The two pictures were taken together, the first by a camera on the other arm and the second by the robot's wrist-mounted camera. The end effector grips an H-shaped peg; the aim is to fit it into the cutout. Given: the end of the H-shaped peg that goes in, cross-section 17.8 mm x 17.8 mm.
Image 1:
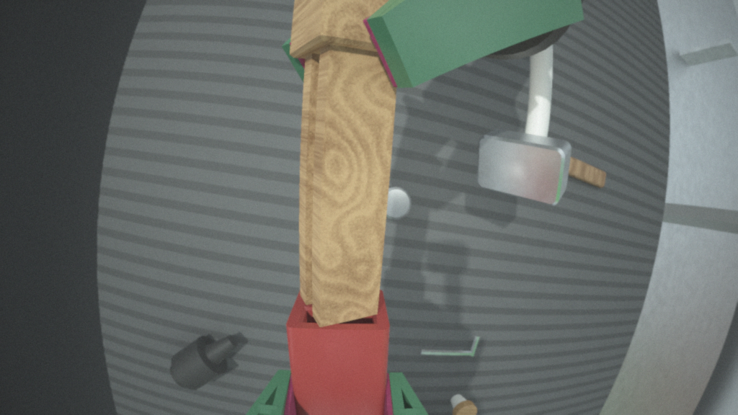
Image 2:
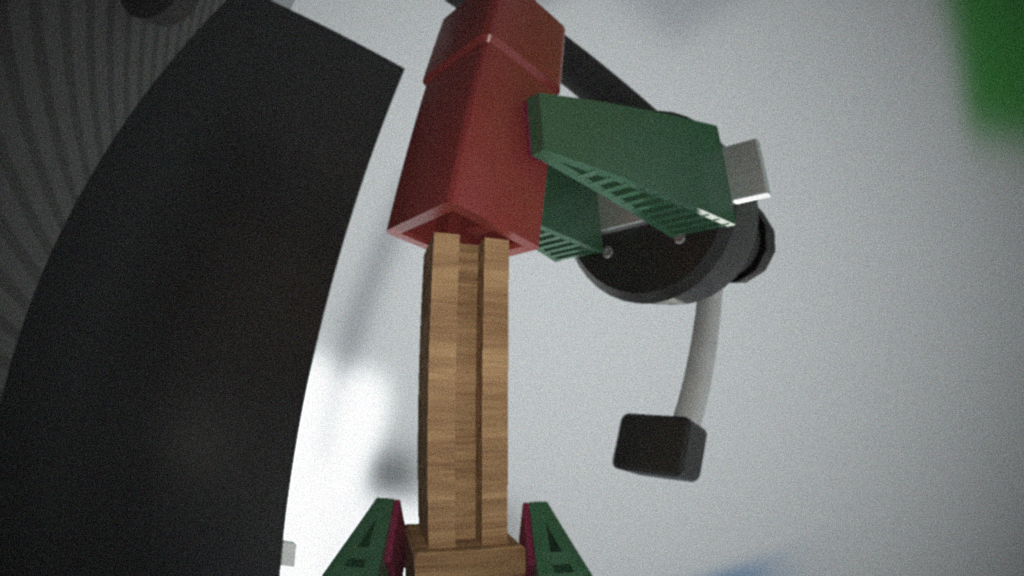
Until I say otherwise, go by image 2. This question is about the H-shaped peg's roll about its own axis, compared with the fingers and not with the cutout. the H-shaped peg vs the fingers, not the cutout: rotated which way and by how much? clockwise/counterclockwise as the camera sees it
clockwise, 15°
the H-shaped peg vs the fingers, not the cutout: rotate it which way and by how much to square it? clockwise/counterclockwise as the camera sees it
counterclockwise, 15°
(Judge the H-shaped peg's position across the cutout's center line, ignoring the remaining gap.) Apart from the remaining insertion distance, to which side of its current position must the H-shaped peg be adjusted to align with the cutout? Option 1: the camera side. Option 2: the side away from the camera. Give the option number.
1
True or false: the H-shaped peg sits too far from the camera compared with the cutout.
True
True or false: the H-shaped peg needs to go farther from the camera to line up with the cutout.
False
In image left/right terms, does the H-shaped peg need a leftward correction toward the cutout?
Yes
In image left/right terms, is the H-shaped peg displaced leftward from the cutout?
No
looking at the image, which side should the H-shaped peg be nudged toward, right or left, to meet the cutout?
left
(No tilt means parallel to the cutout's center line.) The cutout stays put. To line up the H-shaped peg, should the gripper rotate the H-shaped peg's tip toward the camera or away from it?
Rotate the tip 2° away from the camera.
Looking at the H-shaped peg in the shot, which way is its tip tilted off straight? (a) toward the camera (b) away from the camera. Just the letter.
a
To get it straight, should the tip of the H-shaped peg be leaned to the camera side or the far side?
Lean it 2° to the far side.
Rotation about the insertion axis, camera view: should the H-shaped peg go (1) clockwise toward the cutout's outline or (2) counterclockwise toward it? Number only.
1
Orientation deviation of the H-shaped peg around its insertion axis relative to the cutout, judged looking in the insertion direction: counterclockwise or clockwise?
counterclockwise
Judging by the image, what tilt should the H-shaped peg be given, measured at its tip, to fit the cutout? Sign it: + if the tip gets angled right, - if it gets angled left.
7°
